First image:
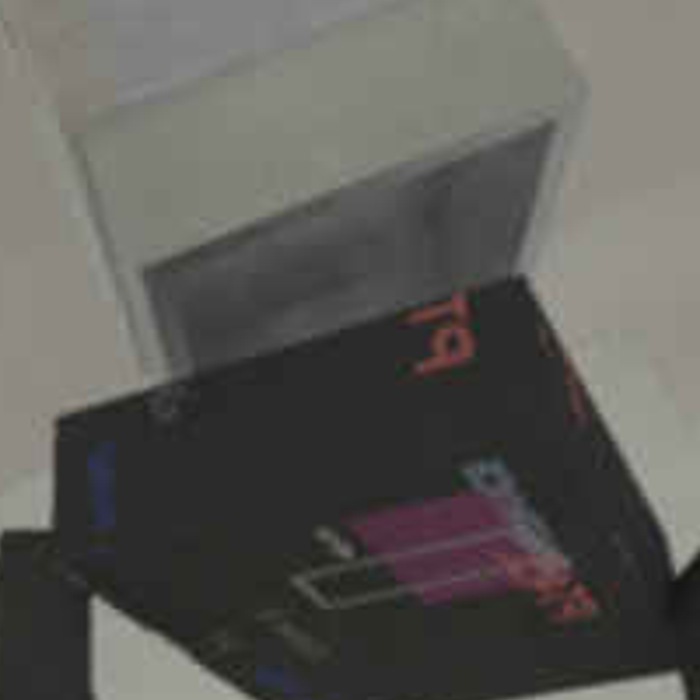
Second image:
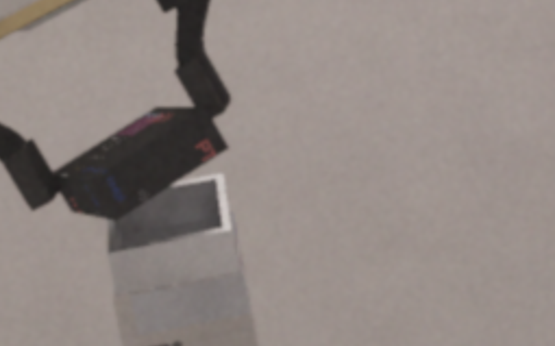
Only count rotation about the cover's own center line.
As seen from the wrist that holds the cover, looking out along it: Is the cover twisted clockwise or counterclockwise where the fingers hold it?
counterclockwise
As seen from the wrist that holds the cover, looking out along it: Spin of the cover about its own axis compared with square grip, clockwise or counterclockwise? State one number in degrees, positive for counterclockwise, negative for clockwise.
30.4
